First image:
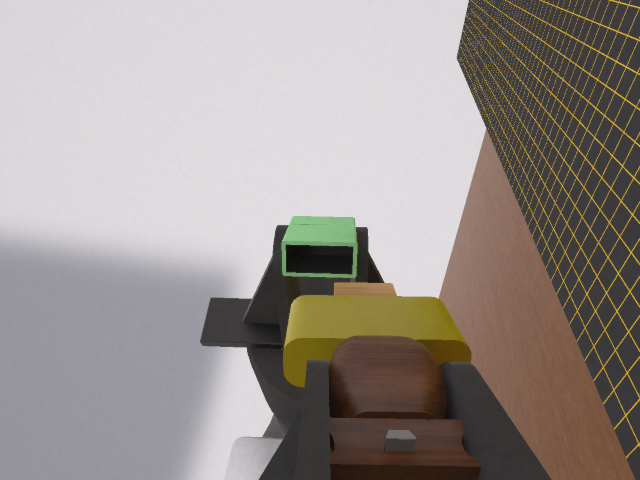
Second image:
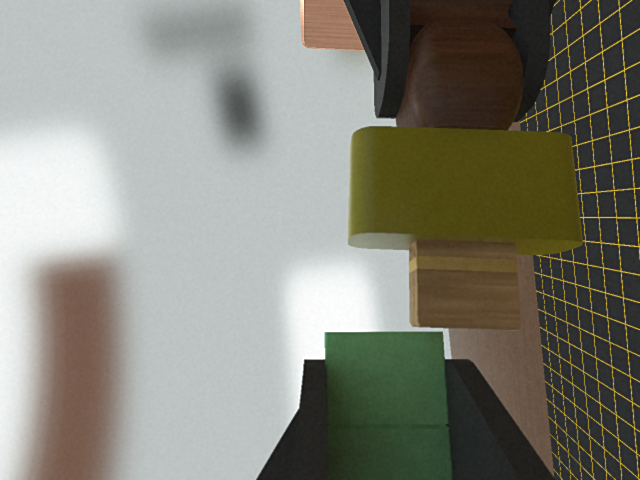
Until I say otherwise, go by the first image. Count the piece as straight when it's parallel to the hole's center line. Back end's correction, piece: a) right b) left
b
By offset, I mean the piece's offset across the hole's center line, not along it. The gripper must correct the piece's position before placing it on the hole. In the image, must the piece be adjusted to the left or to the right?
To the left
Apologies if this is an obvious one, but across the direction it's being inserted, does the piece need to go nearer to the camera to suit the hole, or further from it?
nearer
